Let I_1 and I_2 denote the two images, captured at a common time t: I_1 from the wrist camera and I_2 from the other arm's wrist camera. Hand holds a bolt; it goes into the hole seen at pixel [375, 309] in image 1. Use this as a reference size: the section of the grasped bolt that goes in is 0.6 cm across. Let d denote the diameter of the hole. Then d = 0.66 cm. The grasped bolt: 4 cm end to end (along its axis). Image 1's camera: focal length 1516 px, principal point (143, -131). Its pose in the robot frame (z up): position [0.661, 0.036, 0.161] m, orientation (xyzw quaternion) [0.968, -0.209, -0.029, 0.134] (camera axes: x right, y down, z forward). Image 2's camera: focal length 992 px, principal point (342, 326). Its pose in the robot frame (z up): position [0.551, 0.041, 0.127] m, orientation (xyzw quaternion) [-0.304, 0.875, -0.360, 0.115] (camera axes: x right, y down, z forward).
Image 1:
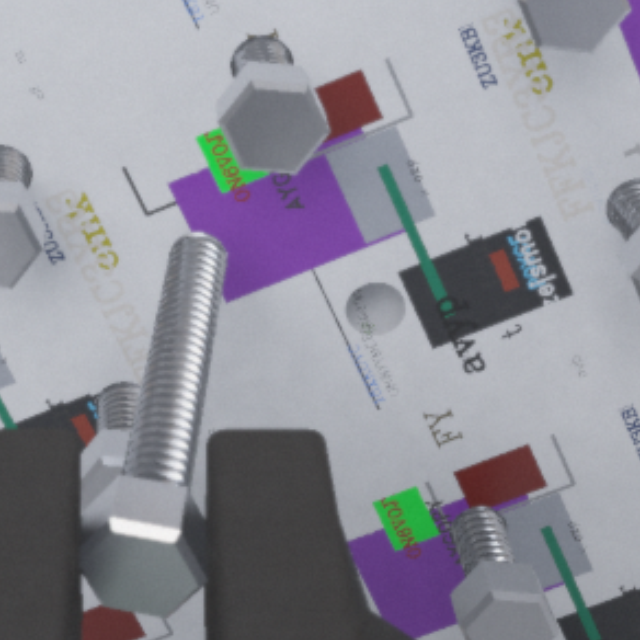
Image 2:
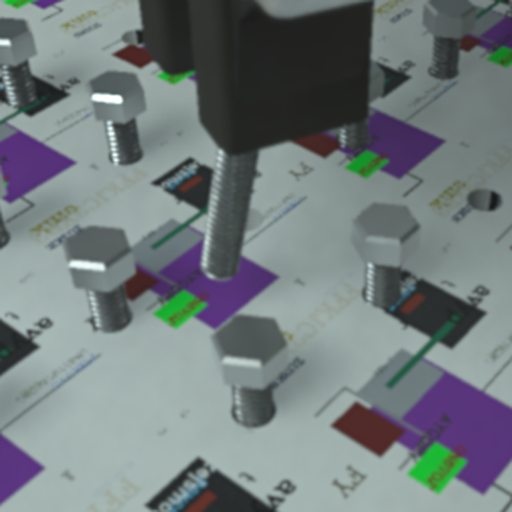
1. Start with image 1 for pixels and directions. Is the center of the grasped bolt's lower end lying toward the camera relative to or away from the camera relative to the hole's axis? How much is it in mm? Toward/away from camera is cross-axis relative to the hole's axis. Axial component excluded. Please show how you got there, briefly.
Image 1: tip at (198, 254), hole at (375, 309)
Image 2: tip at (219, 267), hole at (244, 219)
Let g be the gap along the axis, d the offset away from image 1's camera, and s the offset to the right in image 1
s ≈ -17.3 mm
In image 1 it looks -9.2 mm out along the axis: 0.54 g + 0.84 d + 0.08 s = -9.2
In image 2 it looks -7.0 mm out along the axis: 0.77 g + 0.33 d + 0.54 s = -7.0
Solving: g = 9.7 mm, d = -15.5 mm
Answer: toward, 15.5 mm

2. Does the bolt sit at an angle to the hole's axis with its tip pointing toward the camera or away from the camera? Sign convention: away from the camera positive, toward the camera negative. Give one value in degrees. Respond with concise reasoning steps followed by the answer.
Tip at (198, 254)
30 mm back along its center line: (156, 477)
If it were straight, that would be at (211, 442)
The difference has a component of 30.9 px away from the camera
At about 10.39 px/mm, that's 30.9 / 10.39 = 3.0 mm
Its tail end leans asin(3.0 / 30) = 6° that way, so its tip points toward the camera
Answer: -6

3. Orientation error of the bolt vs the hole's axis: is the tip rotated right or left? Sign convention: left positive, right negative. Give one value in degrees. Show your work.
Tip at (198, 254)
30 mm back along its center line: (156, 477)
If it were straight, that would be at (211, 442)
The difference has a component of 61.6 px left
At about 12.05 px/mm, that's 61.6 / 12.05 = 5.1 mm
Its tail end leans asin(5.1 / 30) = 10° that way, so its tip points right
Answer: -10
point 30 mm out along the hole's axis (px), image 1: (424, 491)
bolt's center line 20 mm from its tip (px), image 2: (235, 169)
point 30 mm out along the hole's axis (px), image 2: (234, 69)
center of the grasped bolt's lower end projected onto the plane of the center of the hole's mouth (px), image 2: (224, 312)
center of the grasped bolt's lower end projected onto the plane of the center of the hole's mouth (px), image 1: (195, 207)
